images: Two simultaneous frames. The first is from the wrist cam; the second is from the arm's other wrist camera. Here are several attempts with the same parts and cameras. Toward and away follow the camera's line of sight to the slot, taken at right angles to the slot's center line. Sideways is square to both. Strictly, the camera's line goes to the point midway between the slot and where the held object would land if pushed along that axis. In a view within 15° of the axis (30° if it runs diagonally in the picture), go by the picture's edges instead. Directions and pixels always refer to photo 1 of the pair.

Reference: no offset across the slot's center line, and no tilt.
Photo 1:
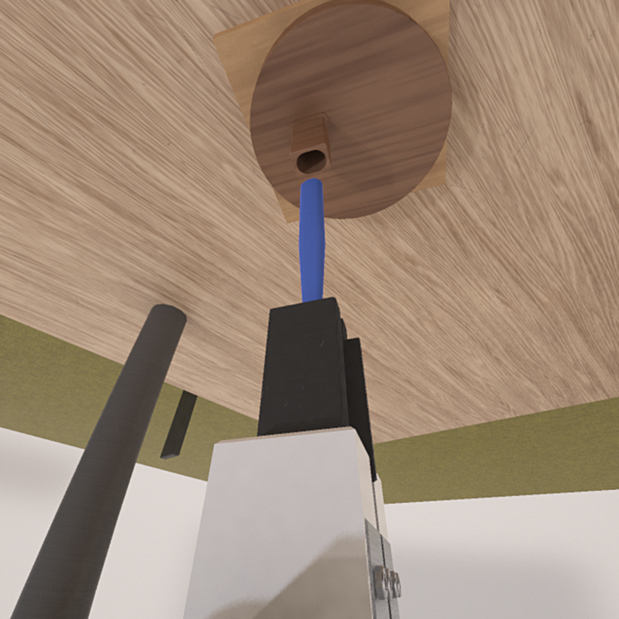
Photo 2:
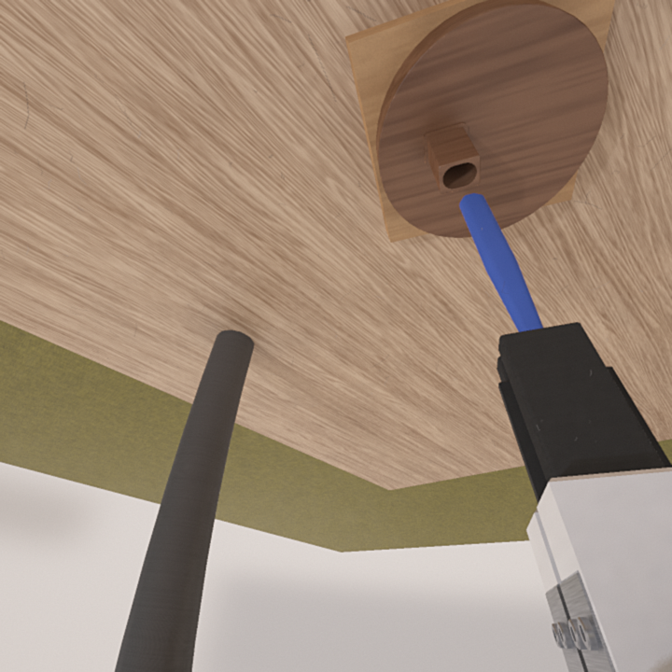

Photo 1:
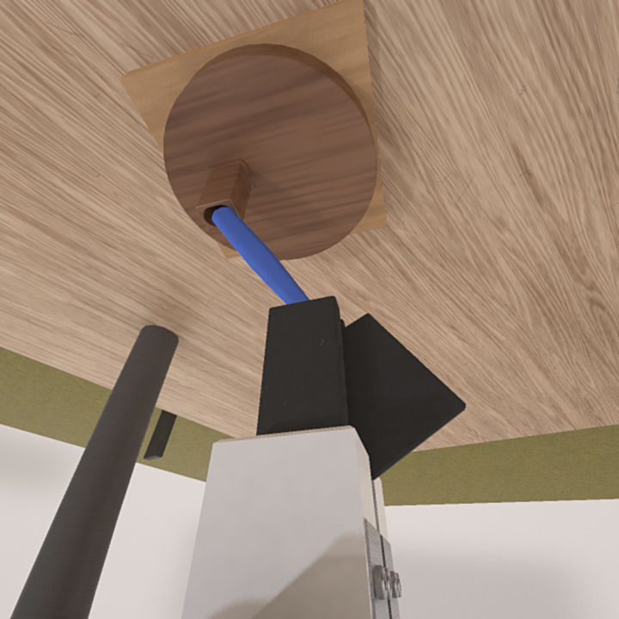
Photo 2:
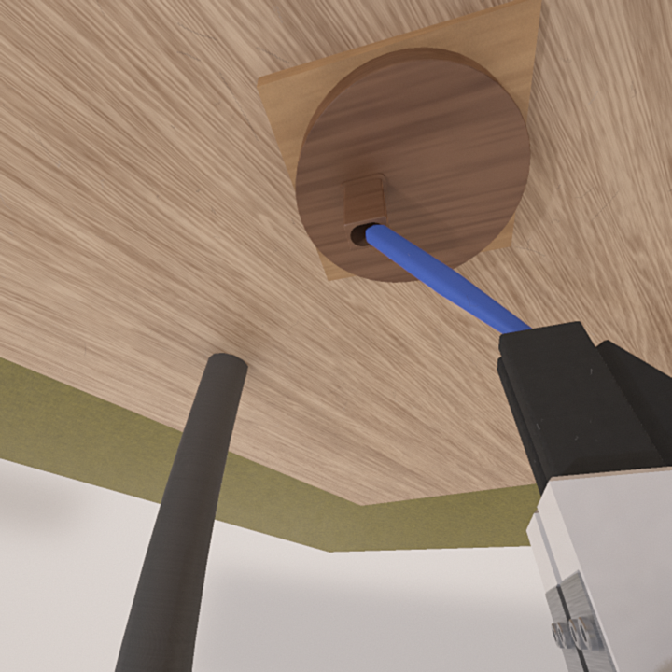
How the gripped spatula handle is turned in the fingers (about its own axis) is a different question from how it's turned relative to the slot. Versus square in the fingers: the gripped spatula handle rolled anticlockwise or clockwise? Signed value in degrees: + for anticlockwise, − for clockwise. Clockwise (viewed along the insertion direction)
-5.0
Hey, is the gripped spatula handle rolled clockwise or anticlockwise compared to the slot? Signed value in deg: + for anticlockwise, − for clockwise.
-4.4
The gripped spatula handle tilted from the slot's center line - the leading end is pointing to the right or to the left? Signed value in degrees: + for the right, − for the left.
-25.5
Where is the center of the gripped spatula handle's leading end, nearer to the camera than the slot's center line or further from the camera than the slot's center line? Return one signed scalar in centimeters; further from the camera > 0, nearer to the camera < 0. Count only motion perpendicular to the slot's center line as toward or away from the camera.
-0.39
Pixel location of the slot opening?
[219, 216]
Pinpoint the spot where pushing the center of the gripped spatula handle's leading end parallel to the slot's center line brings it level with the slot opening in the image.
[220, 210]

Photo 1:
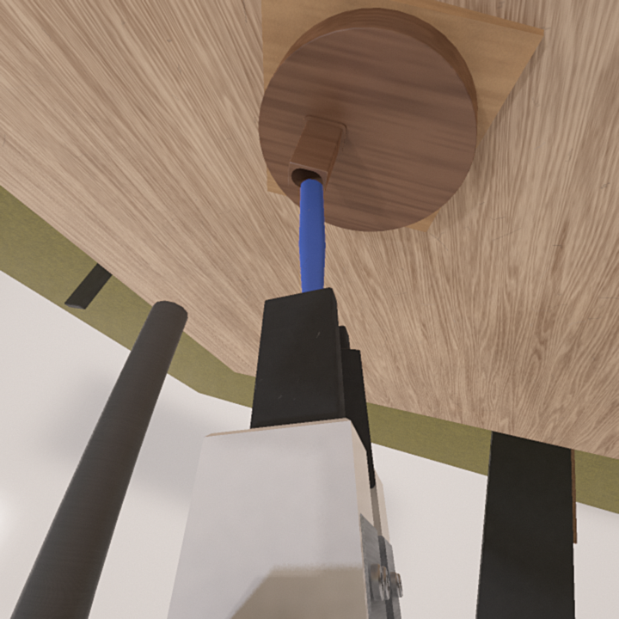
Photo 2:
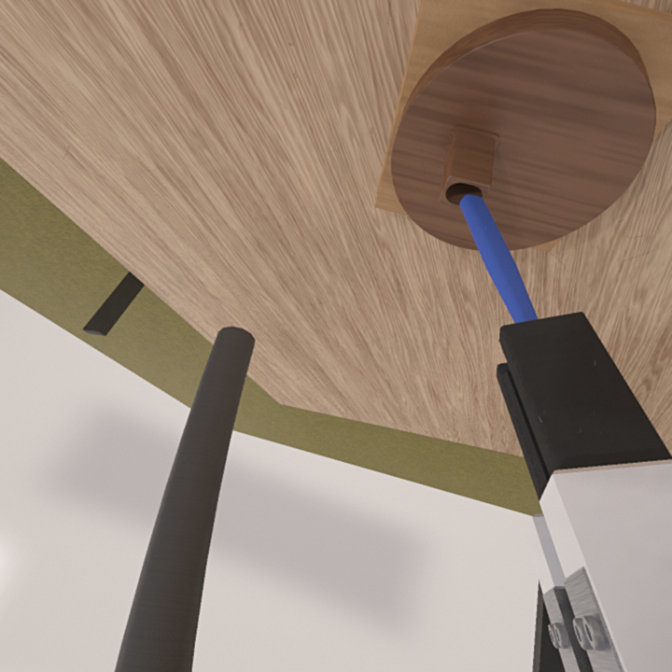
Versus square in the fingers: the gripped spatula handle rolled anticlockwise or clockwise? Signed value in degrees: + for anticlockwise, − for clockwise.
-24.8
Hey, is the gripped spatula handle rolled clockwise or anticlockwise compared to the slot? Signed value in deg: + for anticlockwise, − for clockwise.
-1.9
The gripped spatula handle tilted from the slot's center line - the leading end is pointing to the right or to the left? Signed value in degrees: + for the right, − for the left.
-10.4
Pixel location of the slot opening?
[306, 179]
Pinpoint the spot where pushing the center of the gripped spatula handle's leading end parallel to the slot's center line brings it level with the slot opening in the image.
[312, 180]

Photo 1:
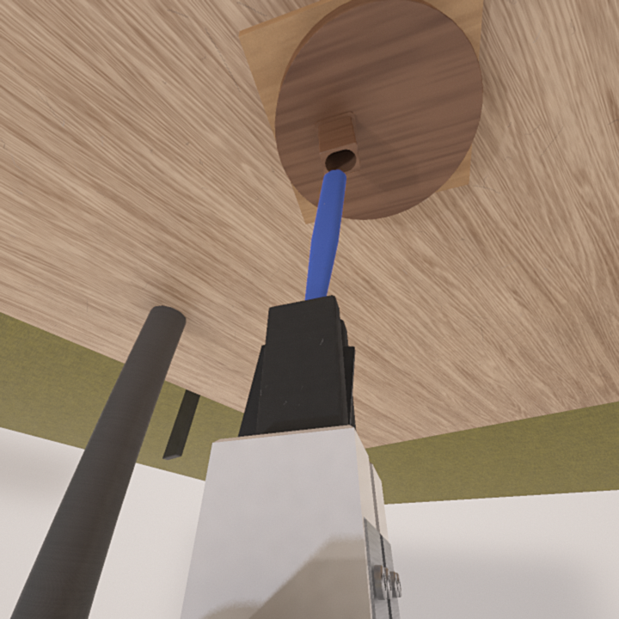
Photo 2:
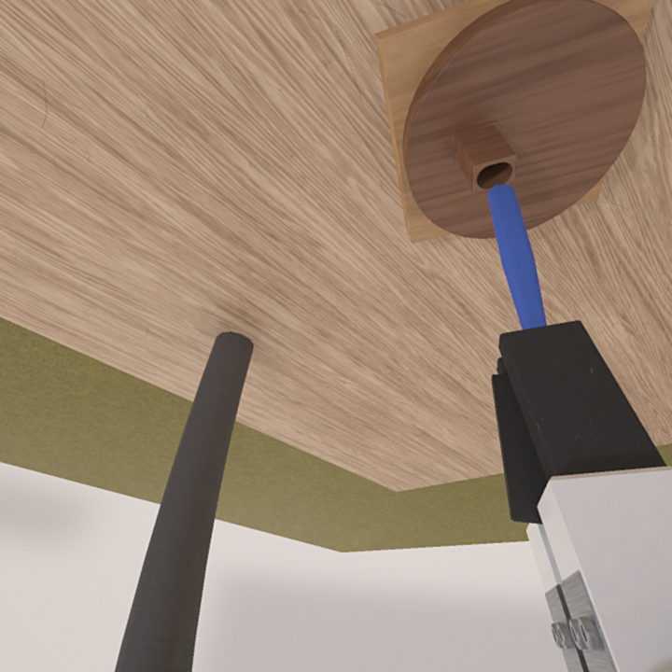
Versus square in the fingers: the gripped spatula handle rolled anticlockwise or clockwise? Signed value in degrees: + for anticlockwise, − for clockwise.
-5.2
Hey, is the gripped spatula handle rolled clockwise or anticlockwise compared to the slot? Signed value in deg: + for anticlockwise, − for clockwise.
-5.2
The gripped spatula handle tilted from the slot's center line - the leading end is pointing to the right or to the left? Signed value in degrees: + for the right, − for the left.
8.2
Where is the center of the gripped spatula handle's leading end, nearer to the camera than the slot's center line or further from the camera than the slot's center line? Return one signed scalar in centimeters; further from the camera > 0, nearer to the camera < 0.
-0.37
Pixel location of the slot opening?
[340, 162]
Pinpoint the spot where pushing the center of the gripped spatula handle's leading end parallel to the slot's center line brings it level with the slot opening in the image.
[334, 156]

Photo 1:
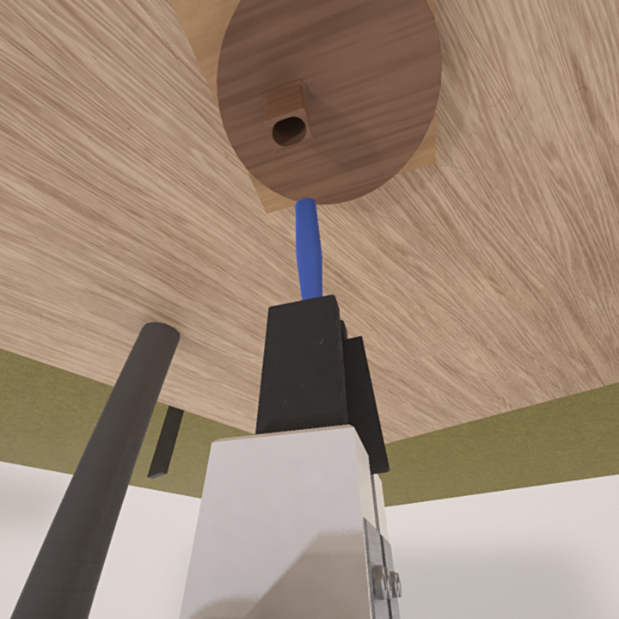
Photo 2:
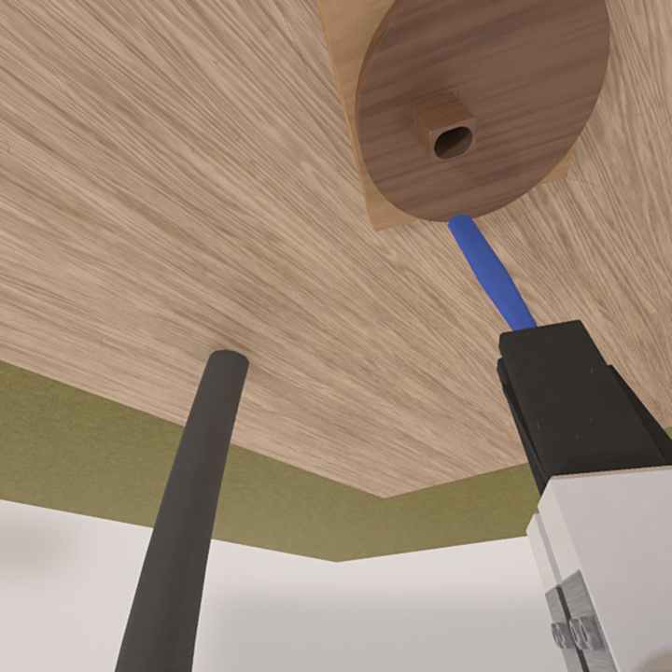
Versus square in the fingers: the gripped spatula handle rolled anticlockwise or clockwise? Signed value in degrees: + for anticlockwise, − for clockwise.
-1.9
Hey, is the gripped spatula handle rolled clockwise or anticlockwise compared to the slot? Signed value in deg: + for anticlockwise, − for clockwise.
-1.9
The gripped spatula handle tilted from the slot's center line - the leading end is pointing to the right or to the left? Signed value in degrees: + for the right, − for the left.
1.1
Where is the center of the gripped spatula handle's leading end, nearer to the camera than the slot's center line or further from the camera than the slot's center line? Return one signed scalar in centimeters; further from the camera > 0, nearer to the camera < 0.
3.18
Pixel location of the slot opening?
[289, 131]
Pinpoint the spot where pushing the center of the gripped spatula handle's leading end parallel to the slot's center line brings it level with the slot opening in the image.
[304, 191]

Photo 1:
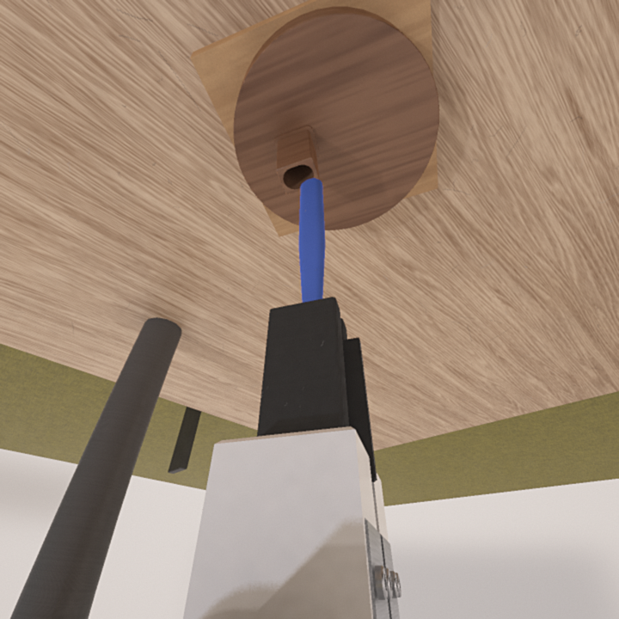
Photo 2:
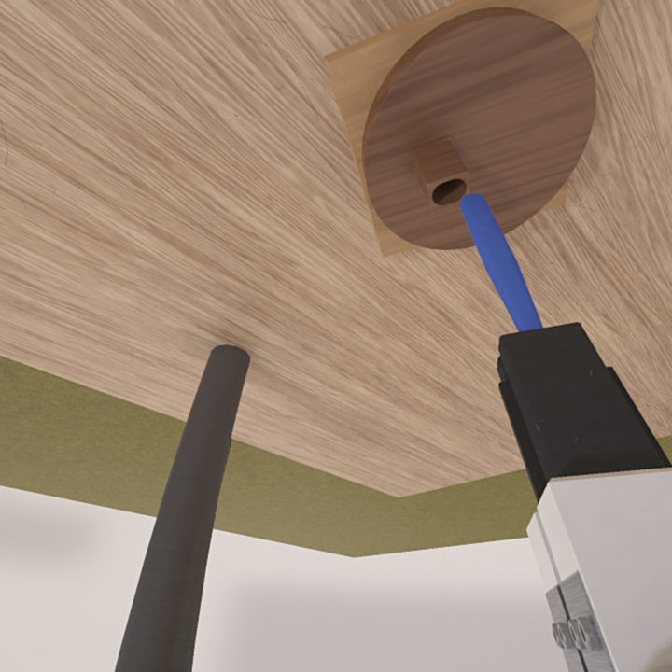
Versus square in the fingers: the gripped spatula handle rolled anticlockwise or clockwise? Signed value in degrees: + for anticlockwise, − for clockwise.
0.0
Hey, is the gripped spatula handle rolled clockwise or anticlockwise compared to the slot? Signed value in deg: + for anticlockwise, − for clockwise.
-2.2
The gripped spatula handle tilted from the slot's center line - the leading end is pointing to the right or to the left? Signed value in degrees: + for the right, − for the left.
2.5
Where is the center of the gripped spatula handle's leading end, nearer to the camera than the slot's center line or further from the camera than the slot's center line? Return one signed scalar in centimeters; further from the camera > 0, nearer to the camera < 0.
-0.23
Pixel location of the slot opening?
[298, 177]
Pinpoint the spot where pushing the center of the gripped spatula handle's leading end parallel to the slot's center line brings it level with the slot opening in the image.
[310, 172]
